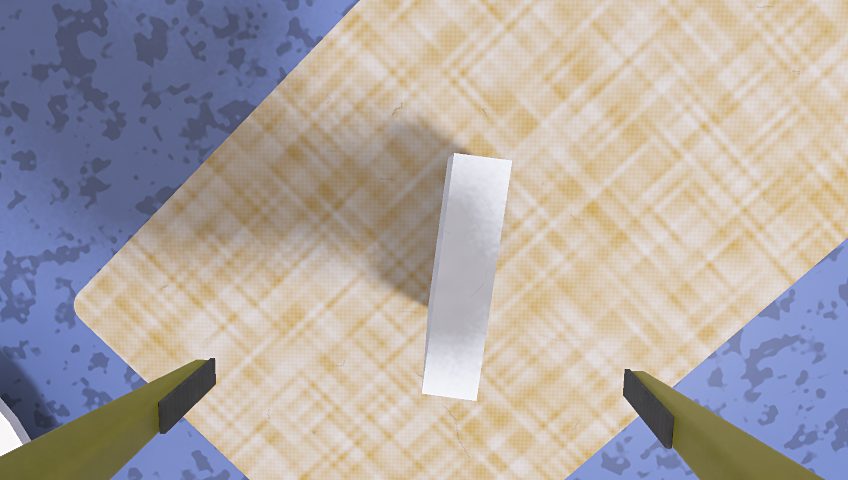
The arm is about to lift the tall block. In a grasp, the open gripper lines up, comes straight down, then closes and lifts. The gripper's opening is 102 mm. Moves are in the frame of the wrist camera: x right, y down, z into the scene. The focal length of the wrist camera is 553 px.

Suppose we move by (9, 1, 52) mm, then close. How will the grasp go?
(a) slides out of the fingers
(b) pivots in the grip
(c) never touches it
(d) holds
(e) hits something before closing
d
